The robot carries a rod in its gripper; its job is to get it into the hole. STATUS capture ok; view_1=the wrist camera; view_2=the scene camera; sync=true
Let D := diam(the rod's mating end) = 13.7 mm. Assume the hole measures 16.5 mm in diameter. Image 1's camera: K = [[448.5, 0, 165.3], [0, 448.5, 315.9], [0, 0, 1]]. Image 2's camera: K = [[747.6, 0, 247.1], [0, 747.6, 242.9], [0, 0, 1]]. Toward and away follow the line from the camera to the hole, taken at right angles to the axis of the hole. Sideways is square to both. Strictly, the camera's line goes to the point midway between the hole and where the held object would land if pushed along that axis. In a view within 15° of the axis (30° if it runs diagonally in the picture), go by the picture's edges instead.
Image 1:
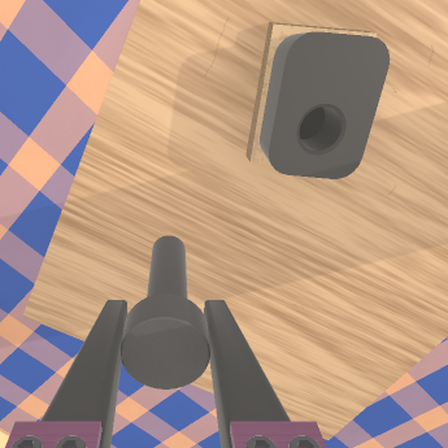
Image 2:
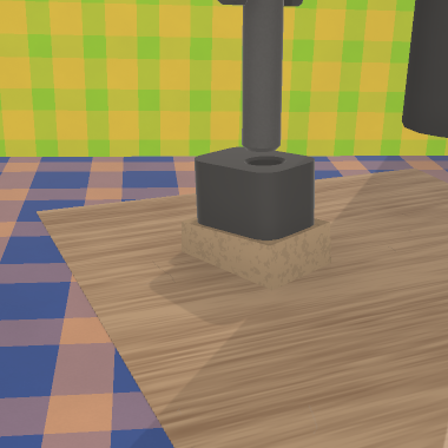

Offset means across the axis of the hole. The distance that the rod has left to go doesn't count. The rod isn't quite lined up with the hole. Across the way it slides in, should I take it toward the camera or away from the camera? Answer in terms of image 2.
away
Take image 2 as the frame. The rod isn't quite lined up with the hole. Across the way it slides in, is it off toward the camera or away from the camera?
toward
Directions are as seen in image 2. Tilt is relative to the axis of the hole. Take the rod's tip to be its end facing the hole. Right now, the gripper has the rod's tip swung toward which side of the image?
Left
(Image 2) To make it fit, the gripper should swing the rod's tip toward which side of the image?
Right
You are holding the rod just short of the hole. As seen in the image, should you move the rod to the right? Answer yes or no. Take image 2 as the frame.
Yes
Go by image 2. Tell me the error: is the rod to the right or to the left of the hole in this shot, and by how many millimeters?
To the left, 1 millimeter
